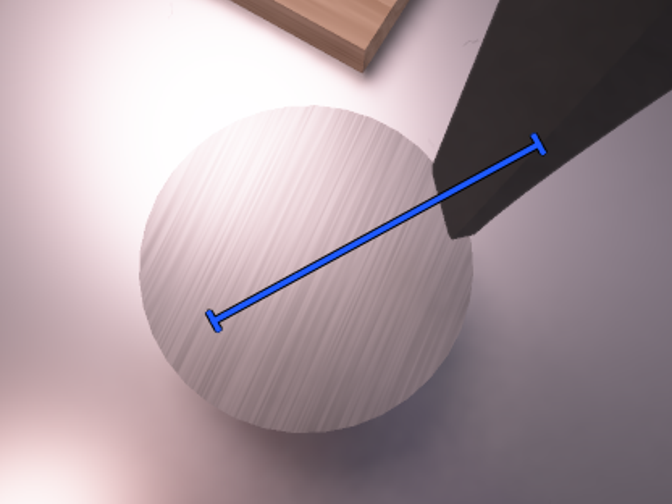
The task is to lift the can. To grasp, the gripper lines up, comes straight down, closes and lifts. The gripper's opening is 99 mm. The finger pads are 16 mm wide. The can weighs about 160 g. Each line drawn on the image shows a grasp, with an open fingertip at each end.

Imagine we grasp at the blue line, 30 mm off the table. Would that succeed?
No.
